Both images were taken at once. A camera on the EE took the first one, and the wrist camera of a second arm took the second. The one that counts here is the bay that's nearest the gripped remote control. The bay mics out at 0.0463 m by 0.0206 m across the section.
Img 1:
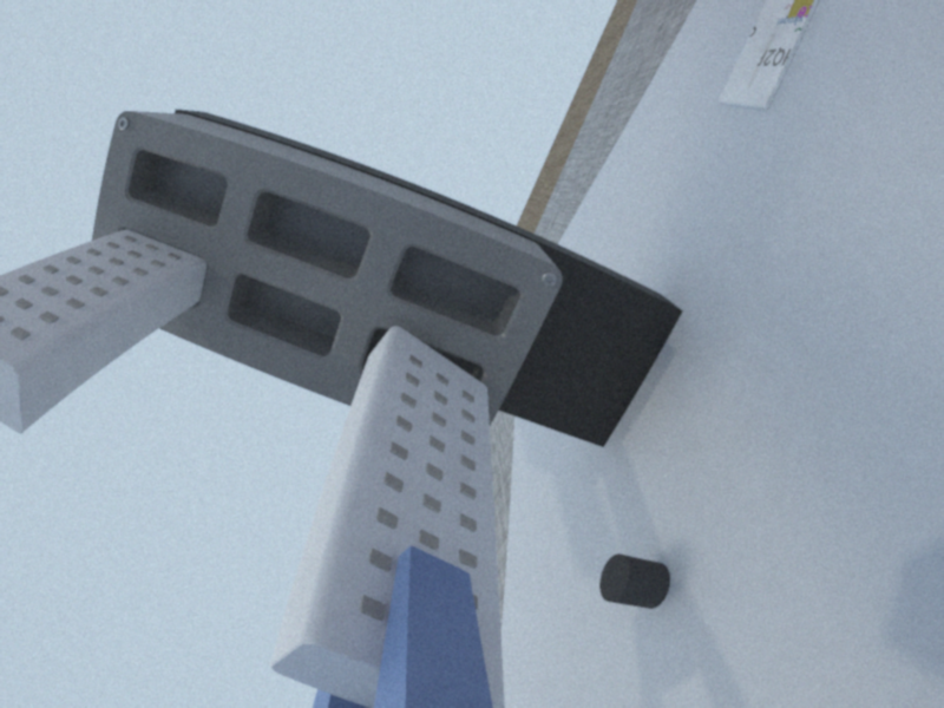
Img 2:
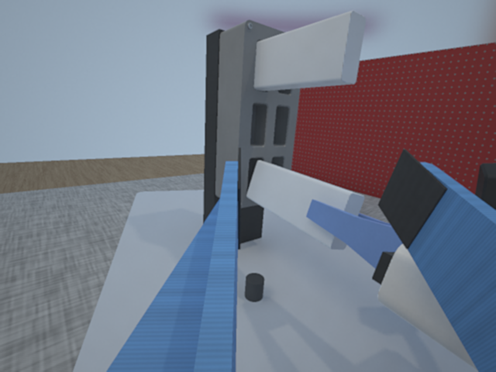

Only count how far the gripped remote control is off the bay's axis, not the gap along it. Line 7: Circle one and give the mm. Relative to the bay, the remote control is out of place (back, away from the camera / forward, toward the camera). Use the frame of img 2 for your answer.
Back, away from the camera, 2 mm
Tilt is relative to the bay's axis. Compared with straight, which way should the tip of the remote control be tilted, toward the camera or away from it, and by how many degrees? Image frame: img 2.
Toward the camera, 5°
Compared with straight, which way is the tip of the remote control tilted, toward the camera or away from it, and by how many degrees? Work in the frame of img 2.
Away from the camera, 5°
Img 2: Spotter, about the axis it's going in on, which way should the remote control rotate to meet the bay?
Counterclockwise
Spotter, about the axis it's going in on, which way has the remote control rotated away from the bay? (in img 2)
Clockwise
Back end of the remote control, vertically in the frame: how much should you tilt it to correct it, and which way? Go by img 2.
3°, up
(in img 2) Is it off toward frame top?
No
